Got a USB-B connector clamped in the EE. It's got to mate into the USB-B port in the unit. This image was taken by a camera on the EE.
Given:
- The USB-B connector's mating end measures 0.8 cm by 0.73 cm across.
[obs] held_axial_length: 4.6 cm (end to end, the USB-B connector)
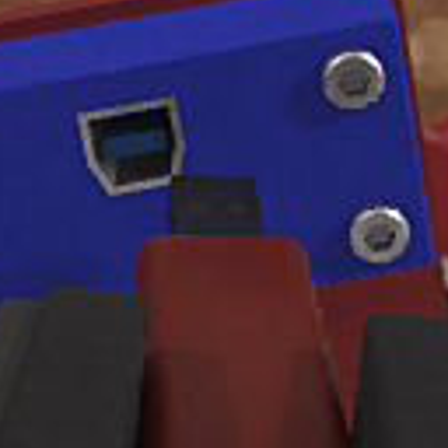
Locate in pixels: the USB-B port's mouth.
[134, 147]
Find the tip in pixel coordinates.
[208, 207]
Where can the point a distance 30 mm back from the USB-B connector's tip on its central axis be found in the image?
[237, 440]
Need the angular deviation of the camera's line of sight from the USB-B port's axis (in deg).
25 degrees
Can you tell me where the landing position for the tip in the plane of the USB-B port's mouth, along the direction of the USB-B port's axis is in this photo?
[209, 174]
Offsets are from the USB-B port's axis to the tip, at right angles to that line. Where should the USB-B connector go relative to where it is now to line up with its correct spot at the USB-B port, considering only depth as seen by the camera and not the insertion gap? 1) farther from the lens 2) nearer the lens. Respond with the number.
2
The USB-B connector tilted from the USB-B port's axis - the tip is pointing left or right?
left
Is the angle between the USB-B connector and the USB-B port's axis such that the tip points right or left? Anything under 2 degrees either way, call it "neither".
left
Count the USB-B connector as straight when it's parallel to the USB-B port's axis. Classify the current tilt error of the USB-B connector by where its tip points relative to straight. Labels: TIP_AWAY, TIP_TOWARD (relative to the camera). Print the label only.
TIP_TOWARD
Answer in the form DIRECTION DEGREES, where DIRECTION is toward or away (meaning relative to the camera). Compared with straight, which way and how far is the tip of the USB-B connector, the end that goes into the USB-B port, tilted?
toward 5
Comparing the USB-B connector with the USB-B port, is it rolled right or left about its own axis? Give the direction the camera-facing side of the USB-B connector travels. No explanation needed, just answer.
right
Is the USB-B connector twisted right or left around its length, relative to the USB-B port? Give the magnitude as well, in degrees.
right, 16 degrees
